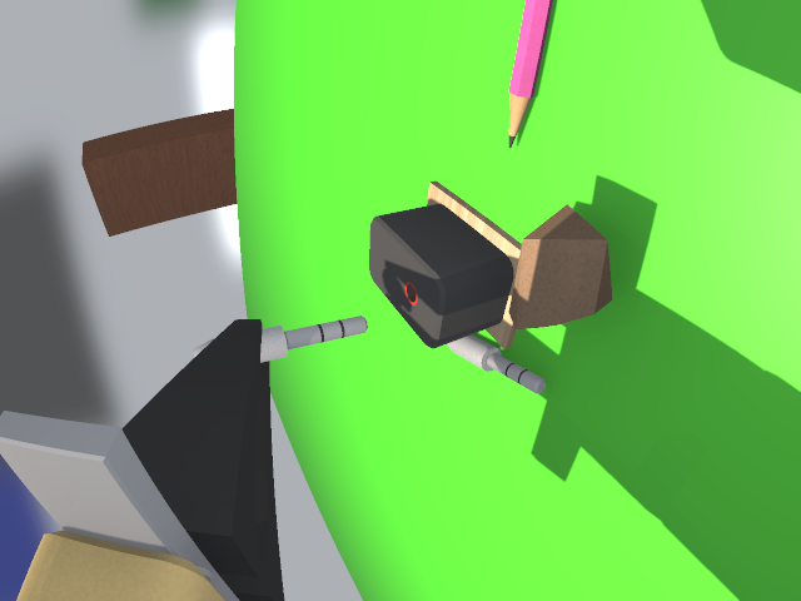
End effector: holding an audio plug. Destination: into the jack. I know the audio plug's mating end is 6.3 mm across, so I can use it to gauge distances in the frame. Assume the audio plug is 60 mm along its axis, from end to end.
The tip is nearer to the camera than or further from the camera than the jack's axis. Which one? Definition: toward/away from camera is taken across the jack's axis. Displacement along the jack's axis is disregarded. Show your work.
Tip at [365, 323], jack at [411, 293]
Gap along the axis ≈ 20.1 mm
Pushed straight in, it lands at [413, 308]
Its miss has a component of 2.2 px further from the camera
Scale that way ≈ 1.18 px/mm
Offset = 2.2 / 1.18 = 1.9 mm
Final answer: further
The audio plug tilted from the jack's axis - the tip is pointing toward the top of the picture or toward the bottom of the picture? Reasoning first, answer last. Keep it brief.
Tip at [365, 323]
30 mm back along its center line: [283, 341]
If it were straight, that would be at [285, 348]
The difference has a component of 7.9 px toward the top of the picture
At about 2.98 px/mm, that's 7.9 / 2.98 = 2.7 mm
Its back end leans asin(2.7 / 30) = 5° that way, so its tip points toward the bottom of the picture
Final answer: down
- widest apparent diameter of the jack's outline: 18 px
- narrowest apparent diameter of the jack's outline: 8 px
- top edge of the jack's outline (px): [408, 284]
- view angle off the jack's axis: 64°
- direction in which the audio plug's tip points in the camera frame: [0.89, -0.18, 0.42]
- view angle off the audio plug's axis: 70°
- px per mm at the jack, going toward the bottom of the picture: 2.7
